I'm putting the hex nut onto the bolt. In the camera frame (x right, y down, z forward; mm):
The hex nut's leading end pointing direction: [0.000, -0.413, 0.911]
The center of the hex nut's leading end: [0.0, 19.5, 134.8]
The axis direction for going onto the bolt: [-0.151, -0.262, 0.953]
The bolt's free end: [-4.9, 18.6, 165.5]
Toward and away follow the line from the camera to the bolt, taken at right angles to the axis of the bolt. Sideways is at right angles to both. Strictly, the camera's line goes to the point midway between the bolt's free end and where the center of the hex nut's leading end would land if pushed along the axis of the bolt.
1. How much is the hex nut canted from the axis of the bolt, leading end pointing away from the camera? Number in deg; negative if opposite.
-6
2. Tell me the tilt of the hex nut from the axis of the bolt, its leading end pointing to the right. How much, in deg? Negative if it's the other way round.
11
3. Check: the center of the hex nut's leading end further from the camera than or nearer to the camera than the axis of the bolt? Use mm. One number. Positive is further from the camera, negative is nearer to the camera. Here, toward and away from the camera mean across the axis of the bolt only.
-6.8
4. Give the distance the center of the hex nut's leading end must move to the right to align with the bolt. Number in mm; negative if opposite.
-2.6
